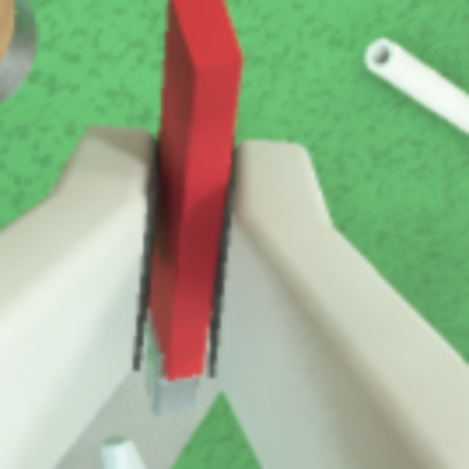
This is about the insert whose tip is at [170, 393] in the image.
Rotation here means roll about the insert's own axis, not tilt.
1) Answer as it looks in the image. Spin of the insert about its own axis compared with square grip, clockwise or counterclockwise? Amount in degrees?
Counterclockwise, 19°
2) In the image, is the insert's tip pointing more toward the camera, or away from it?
Away
